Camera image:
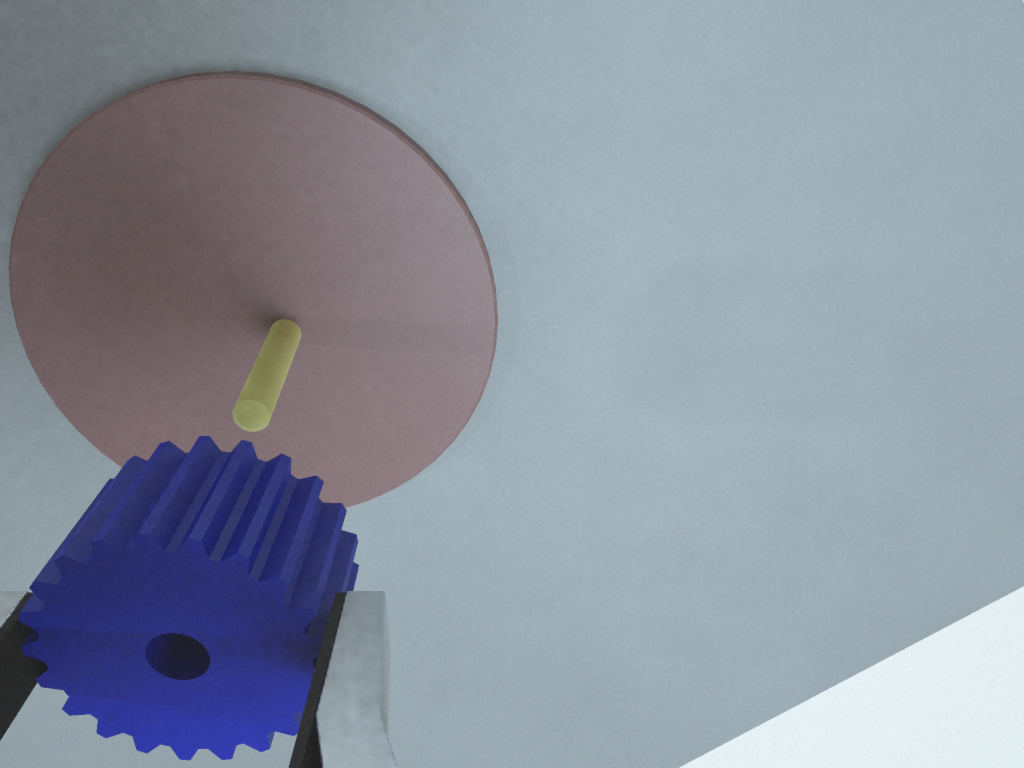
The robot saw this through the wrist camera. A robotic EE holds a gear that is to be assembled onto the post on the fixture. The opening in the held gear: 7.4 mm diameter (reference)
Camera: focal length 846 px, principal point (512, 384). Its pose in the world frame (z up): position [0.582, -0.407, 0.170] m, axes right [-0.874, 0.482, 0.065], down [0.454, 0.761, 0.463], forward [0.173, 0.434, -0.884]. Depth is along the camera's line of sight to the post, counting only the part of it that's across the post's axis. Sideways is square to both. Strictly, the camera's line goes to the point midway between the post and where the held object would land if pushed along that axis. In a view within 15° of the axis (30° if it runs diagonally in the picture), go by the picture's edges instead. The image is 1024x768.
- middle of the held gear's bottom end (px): (228, 547)
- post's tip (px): (249, 419)
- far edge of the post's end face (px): (246, 428)
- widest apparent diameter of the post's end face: 22 px
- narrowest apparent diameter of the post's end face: 18 px
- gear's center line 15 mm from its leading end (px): (191, 627)
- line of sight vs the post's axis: 32 degrees
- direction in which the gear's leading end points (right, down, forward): [0.00, -0.47, 0.88]
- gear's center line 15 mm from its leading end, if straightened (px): (199, 626)
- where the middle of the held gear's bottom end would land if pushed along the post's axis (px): (273, 423)
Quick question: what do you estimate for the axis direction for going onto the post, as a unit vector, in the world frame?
[0.00, 0.00, -1.00]
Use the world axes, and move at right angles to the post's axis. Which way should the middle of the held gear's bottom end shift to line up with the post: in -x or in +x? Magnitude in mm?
+x, 3.0 mm
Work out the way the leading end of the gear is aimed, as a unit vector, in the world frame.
[-0.06, 0.03, -1.00]
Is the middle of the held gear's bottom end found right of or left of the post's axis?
right
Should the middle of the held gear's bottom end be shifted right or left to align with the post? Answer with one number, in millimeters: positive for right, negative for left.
-3.9
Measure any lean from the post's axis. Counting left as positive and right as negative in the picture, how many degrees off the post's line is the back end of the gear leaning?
3°
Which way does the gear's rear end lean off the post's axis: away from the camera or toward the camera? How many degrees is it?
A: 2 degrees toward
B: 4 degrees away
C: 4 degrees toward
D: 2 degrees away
D
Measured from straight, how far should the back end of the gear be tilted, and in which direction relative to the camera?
2°, toward the camera
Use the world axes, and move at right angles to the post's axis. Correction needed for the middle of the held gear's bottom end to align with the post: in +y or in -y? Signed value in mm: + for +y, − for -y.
-2.7
